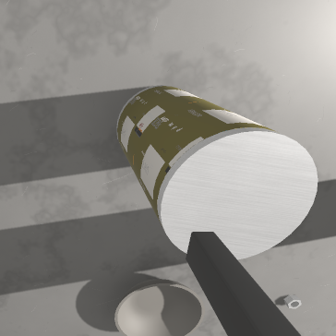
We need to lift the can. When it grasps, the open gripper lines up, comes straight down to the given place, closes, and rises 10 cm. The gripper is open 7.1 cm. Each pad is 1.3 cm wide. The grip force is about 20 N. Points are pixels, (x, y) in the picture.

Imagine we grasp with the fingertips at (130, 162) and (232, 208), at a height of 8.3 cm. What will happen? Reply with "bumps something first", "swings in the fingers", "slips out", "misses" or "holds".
holds
